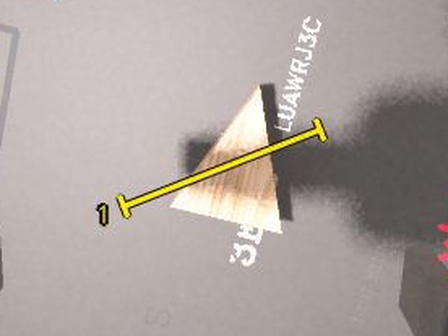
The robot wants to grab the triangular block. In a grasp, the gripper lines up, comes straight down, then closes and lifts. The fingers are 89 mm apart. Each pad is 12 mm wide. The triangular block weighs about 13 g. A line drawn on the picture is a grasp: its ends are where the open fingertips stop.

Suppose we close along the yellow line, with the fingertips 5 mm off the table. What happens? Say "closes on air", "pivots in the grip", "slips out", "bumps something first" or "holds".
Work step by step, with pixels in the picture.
Open fingertips: (123, 206) and (320, 129)
Way in: clear.
The fingers overlap it by 13 mm from their tips.
Width at the pads: 45 mm
Once gripped, the pads press on it about 5° from head-on.
Weight: about 13 g
Center of mass: (237, 172), 7 mm horizontally from the middle of where it's gripped
The pads can hold that.
Answer: holds
